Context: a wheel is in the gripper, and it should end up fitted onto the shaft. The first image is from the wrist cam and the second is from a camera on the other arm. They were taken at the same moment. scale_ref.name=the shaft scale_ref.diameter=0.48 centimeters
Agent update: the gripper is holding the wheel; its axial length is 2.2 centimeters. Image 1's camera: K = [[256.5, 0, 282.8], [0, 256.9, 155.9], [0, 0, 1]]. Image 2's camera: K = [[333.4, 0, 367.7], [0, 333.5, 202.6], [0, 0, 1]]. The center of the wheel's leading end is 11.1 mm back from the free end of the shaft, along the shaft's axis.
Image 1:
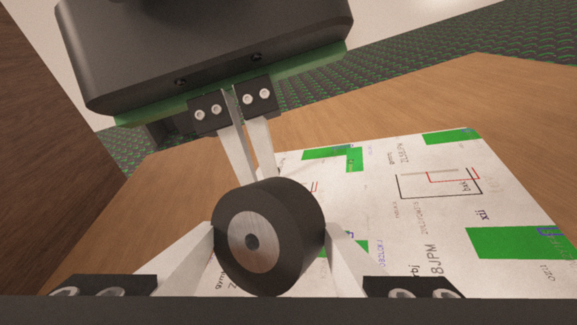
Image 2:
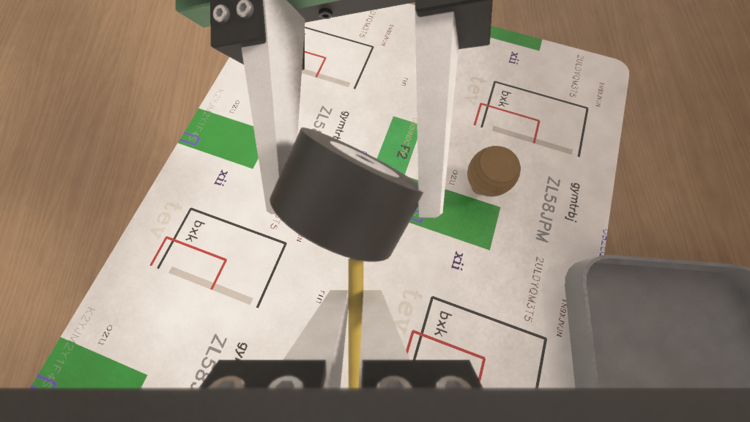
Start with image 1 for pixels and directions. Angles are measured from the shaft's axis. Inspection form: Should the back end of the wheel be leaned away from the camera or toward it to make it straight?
The back end should be leaned 2° away from the camera.
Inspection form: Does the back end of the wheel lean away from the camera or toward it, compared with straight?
The back end leans 2° toward the camera.
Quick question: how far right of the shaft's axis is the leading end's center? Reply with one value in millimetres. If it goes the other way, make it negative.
4
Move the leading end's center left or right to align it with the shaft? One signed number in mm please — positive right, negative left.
-4
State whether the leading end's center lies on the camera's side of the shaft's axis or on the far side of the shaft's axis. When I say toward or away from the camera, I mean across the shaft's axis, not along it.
Camera's side
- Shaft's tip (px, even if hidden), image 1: [272, 227]
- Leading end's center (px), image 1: [282, 222]
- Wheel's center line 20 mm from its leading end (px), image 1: [254, 240]
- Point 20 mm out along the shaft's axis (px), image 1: [270, 250]
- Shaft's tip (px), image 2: [355, 259]
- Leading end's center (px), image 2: [331, 225]
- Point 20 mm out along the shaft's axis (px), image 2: [355, 194]
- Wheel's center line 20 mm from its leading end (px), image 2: [362, 164]
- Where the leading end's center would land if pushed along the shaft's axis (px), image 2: [332, 263]
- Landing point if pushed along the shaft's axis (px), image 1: [282, 212]
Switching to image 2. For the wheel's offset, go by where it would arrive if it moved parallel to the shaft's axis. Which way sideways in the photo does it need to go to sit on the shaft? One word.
right
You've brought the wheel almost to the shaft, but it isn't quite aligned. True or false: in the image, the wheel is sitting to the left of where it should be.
True
